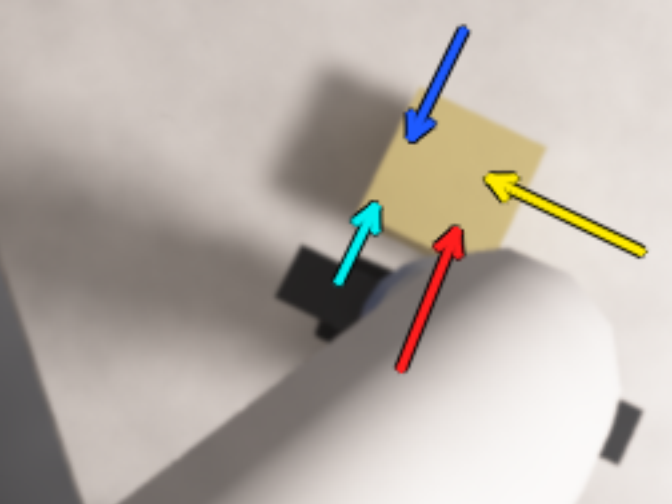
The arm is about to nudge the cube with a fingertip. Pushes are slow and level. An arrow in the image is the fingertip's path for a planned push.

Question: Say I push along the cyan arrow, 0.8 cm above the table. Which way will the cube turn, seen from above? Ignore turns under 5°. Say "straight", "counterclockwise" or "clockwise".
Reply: clockwise
